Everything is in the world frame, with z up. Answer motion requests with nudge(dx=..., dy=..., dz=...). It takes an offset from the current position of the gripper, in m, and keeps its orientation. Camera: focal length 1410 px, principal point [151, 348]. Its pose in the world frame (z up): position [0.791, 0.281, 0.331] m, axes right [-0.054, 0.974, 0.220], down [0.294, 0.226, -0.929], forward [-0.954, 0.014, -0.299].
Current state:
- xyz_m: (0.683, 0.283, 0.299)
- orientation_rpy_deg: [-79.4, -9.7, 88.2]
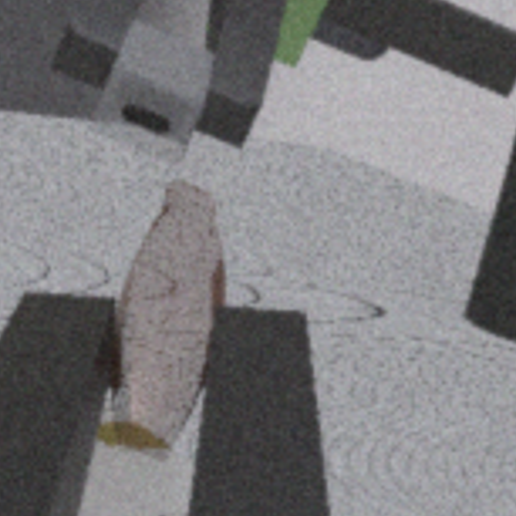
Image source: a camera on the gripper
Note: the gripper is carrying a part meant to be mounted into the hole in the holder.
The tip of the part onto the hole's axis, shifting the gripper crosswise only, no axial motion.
nudge(dx=-0.001, dy=-0.007, dz=-0.003)

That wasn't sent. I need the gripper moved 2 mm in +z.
nudge(dx=0.000, dy=0.000, dz=0.002)

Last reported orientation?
[-79.4, -9.7, 88.2]
